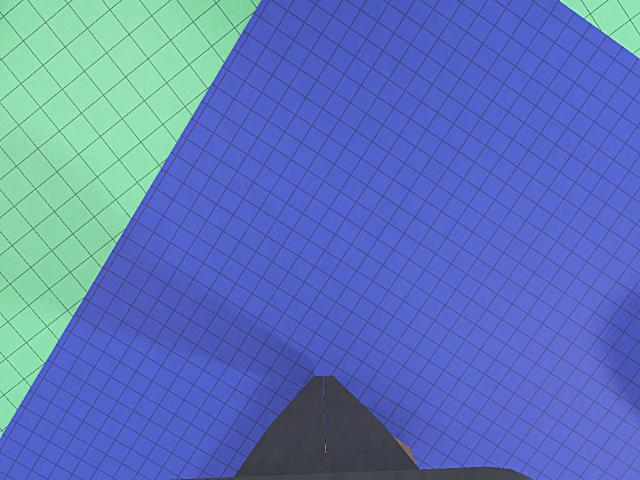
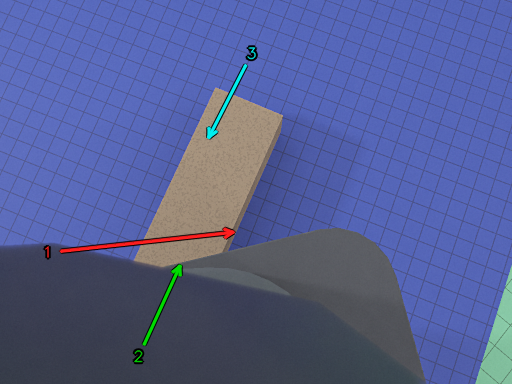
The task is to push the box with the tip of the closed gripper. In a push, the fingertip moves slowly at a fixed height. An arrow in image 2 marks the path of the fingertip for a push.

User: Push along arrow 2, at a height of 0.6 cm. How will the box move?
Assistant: It slides along with almost no turn.

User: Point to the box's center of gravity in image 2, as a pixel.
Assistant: (210, 196)
